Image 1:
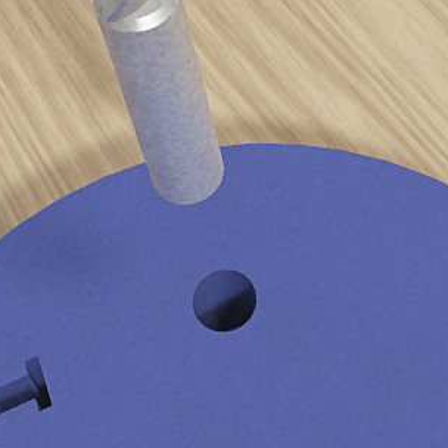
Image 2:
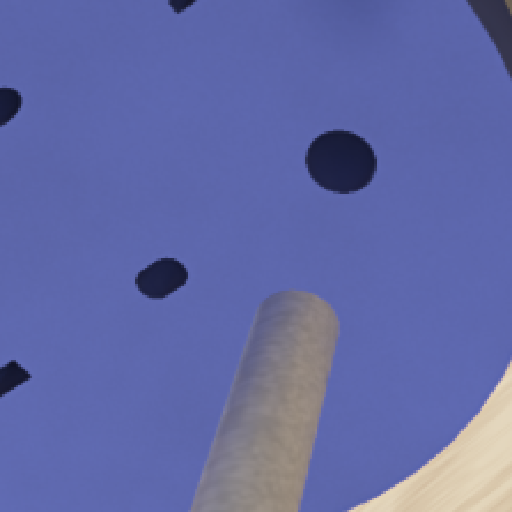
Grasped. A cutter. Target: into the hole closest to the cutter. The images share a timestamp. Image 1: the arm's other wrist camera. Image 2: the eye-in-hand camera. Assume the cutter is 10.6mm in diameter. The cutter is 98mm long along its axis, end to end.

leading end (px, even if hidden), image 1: [188, 174]
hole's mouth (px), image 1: [224, 300]
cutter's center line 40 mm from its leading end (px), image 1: [141, 11]
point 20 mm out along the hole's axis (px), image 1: [209, 246]
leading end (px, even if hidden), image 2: [298, 320]
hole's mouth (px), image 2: [341, 162]
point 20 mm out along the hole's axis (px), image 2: [323, 227]
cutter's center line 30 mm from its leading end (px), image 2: [252, 483]
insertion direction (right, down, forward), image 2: [0.00, -0.49, 0.87]
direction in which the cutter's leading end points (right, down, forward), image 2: [0.00, -0.49, 0.87]
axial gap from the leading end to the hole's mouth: 43.0 mm
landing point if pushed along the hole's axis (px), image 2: [341, 162]
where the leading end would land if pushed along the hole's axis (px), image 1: [224, 300]
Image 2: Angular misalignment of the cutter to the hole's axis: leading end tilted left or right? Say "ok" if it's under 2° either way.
ok
